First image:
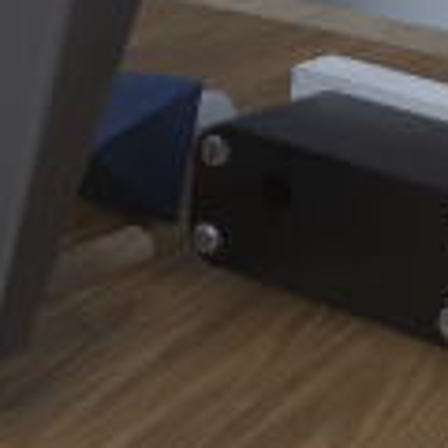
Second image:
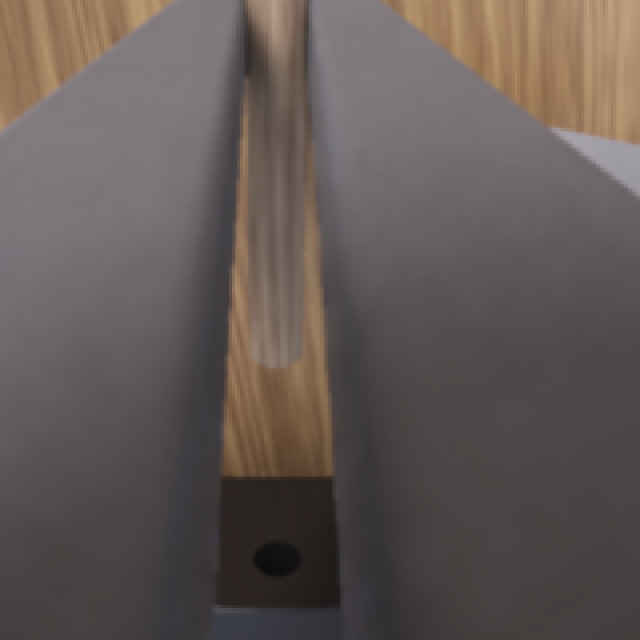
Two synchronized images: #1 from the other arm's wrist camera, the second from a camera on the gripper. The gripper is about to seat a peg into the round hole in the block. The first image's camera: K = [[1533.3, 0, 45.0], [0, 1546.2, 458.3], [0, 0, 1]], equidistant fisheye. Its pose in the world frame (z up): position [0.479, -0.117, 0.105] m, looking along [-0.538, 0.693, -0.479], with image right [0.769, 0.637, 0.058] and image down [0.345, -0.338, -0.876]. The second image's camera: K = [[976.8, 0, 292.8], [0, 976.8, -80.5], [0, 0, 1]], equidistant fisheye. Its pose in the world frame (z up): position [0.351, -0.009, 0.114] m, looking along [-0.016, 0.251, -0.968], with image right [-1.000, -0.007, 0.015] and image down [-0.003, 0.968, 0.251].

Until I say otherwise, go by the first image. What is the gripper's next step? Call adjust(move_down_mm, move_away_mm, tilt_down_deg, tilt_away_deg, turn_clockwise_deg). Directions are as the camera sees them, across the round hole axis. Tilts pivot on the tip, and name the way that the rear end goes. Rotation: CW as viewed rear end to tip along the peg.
adjust(0.2, 0.2, 0, 0, 0)
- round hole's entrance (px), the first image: (276, 192)
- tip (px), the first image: (136, 246)
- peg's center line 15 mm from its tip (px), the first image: (76, 270)
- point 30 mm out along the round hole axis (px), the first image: (179, 230)
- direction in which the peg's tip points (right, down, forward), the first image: [0.64, -0.34, 0.69]
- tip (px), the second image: (276, 351)
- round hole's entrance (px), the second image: (277, 559)
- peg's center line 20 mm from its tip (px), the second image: (276, 213)
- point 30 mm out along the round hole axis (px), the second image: (276, 418)
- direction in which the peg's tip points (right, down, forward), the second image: [-0.01, 0.97, 0.25]
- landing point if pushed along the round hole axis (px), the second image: (277, 560)
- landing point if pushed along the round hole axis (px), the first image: (276, 190)

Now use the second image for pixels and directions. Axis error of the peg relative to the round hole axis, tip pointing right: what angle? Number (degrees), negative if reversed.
0

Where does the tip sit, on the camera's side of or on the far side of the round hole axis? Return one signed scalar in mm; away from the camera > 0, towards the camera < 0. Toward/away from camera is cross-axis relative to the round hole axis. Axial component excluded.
-0.3
